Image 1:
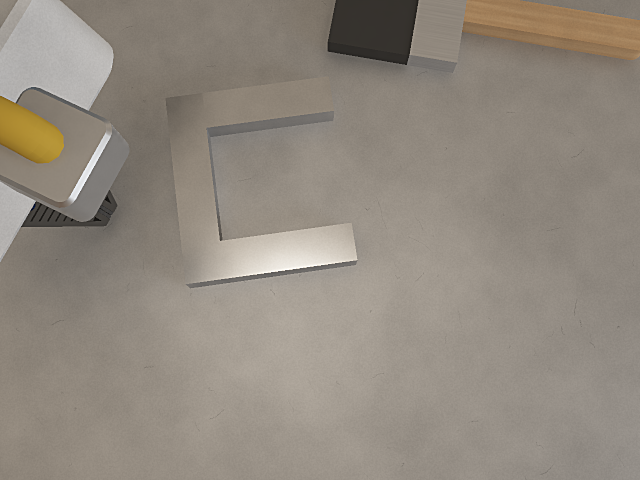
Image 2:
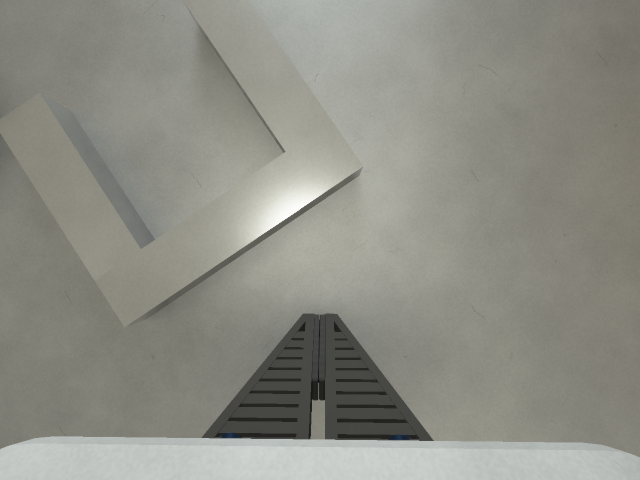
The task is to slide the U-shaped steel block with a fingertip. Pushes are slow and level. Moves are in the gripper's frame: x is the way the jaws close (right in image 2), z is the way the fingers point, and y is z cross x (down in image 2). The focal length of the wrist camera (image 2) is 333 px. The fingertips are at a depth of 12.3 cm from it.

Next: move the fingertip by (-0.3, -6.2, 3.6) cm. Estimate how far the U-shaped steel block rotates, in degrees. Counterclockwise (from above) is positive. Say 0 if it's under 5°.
22

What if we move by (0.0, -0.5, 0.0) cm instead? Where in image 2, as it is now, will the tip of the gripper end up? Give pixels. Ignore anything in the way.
(319, 313)
